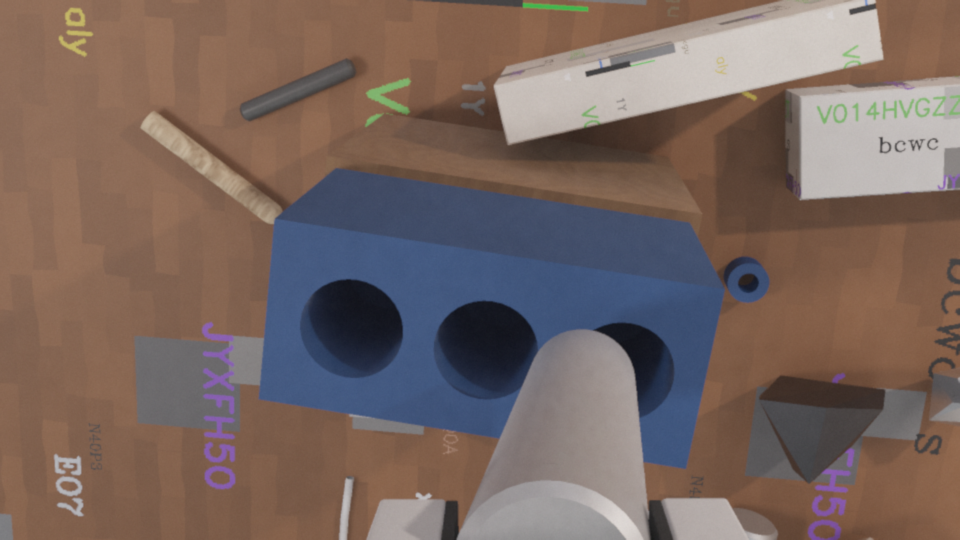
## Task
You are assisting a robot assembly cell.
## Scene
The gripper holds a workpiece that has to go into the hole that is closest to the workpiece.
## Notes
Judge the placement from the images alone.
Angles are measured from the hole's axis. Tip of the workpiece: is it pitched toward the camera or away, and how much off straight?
Away, 10°
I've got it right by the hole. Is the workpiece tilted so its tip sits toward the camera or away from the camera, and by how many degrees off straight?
Tip away from the camera, 10°
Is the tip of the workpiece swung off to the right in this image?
Yes.
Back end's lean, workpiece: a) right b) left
b
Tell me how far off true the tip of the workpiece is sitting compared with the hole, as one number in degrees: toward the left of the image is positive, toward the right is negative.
-2°
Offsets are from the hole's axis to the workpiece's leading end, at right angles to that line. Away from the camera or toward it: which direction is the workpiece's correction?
Away from the camera.
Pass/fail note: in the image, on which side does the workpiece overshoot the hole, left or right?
Left
